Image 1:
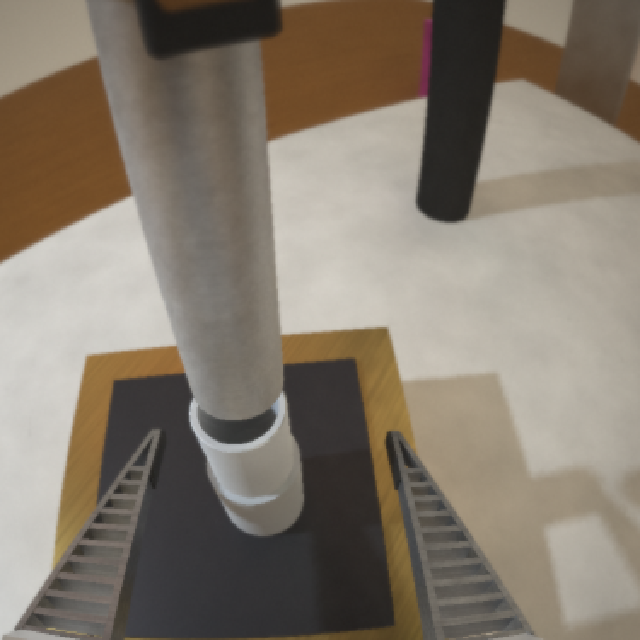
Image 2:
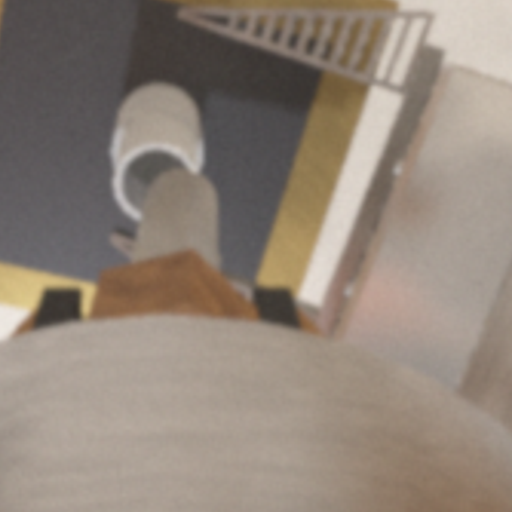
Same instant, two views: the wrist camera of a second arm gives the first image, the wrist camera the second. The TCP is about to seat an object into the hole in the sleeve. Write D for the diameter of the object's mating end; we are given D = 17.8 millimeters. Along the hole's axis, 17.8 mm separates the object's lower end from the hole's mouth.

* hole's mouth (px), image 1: x=237, y=407
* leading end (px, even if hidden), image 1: x=237, y=384
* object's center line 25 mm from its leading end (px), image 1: x=219, y=286
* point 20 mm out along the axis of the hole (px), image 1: x=222, y=355
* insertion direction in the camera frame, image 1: [0.08, 0.55, 0.83]
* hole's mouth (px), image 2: x=156, y=183
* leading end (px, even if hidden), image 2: x=181, y=202
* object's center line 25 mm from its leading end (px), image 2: x=177, y=236
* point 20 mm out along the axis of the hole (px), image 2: x=155, y=209
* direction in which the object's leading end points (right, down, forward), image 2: [0.04, -0.37, 0.93]
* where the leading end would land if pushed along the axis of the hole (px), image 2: x=180, y=179
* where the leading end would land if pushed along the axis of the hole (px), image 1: x=249, y=428
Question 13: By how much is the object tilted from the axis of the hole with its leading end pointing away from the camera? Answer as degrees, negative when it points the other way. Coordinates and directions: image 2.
2
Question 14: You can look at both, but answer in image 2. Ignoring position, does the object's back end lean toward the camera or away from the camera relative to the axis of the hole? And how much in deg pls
toward, 2 degrees
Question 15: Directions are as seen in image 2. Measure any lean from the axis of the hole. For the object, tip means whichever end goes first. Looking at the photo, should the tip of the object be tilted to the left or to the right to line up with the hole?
To the left.
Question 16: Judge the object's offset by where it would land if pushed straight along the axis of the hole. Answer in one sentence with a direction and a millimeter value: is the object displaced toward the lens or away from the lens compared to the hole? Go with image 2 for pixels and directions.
It is displaced 1.1 mm toward the lens.
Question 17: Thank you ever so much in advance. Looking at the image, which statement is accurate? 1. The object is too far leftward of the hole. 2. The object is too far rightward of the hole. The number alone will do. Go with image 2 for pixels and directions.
2
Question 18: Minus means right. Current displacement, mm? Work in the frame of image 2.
-6.3 mm
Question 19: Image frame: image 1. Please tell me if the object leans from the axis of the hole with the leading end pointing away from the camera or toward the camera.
toward
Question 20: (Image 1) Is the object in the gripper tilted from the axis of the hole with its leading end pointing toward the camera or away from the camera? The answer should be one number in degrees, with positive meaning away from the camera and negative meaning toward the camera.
-3
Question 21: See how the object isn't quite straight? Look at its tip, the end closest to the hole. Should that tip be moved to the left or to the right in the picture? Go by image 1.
Right
